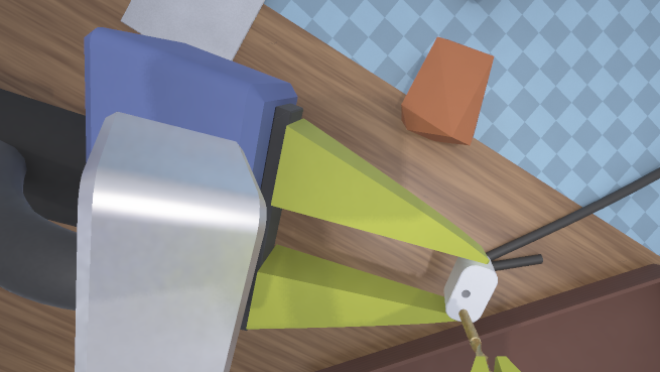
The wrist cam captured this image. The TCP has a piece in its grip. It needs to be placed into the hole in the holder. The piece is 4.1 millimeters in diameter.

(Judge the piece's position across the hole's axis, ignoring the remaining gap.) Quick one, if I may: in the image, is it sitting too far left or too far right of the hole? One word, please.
left
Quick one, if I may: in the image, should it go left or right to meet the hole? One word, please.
right
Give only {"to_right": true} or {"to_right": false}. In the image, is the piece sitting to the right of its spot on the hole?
{"to_right": false}
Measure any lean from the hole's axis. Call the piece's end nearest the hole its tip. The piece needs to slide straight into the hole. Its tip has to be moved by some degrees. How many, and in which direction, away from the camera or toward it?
8 degrees, toward the camera.
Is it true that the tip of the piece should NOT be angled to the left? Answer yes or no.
yes
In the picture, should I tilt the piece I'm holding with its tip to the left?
No
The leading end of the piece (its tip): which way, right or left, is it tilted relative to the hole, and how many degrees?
Left, 6°
